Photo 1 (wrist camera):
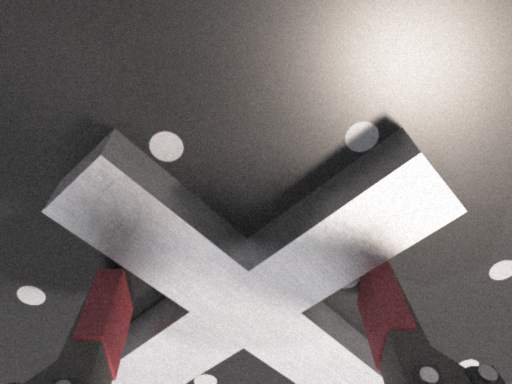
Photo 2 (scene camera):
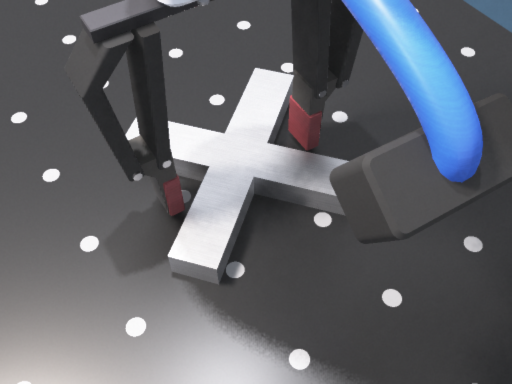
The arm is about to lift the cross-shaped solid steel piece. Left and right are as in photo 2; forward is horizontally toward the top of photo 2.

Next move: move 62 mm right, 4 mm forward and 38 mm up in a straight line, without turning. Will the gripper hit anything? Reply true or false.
true
